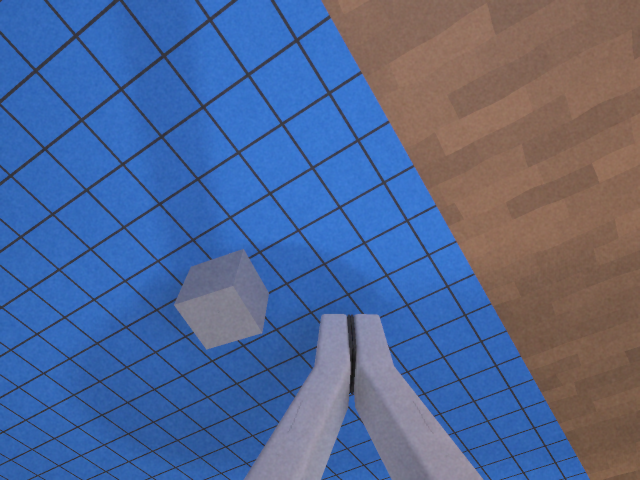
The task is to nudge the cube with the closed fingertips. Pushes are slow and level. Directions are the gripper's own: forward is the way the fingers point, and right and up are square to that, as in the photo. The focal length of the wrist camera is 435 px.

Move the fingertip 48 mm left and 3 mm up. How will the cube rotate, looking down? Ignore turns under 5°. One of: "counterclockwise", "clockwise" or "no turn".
clockwise

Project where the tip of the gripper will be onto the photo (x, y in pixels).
(211, 330)

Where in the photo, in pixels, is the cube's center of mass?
(225, 298)

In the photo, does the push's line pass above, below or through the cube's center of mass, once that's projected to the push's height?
Below it
